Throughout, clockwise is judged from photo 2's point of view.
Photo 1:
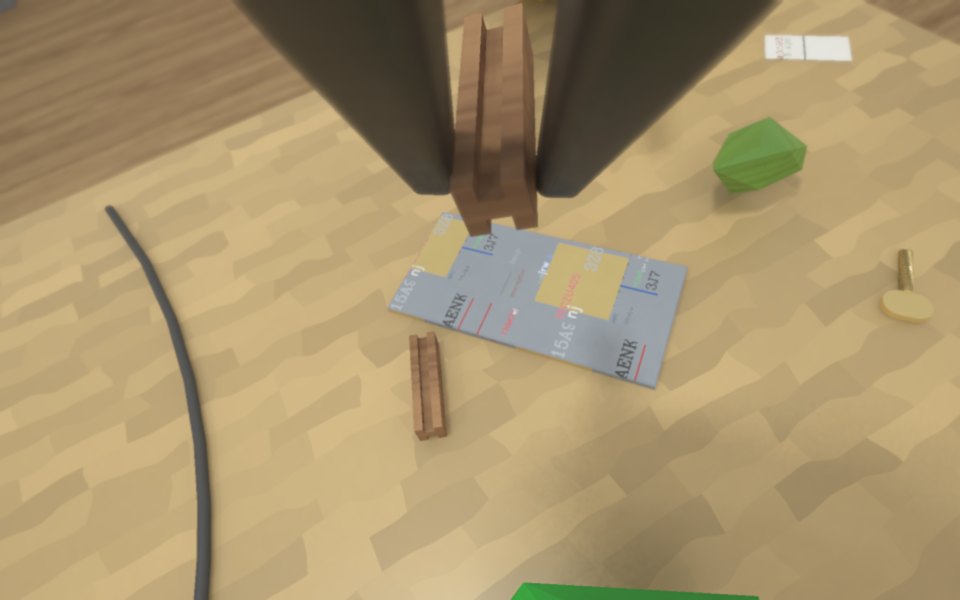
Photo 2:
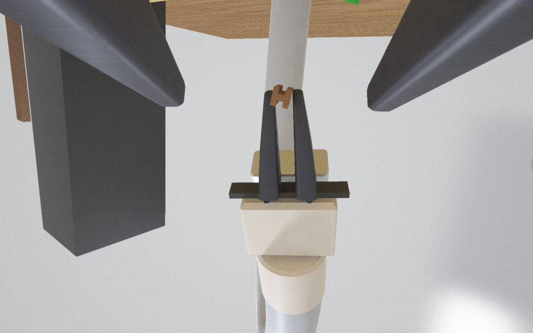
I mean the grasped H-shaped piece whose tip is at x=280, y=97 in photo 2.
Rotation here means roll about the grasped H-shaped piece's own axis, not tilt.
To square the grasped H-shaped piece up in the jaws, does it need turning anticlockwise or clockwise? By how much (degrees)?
anticlockwise, 15°
